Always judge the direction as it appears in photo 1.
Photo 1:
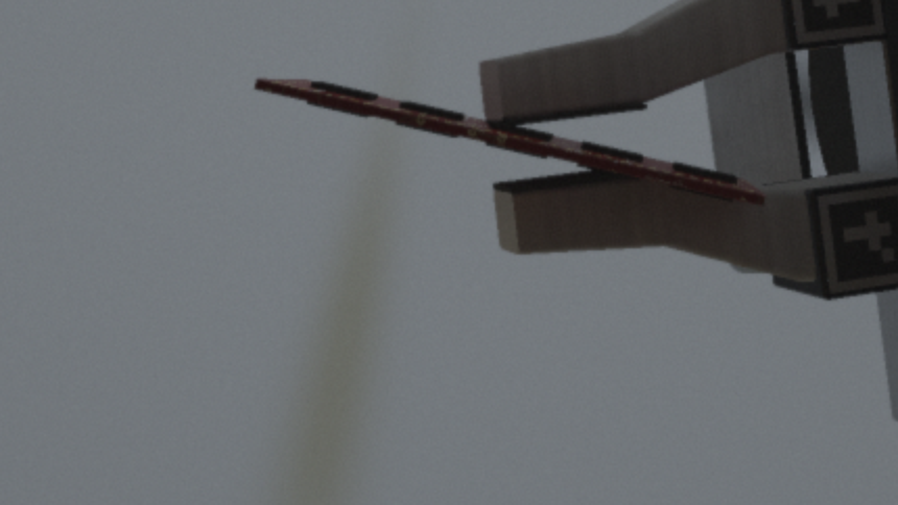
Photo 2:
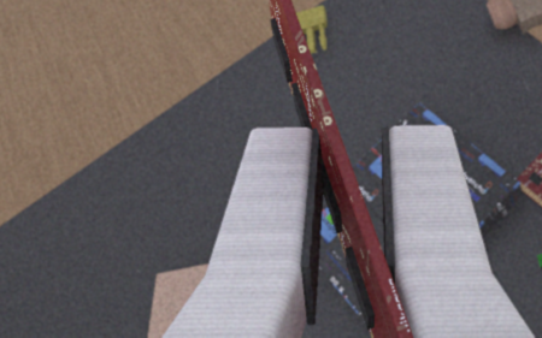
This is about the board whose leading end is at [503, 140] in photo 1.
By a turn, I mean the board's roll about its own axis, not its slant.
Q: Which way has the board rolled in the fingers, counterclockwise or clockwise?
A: Clockwise
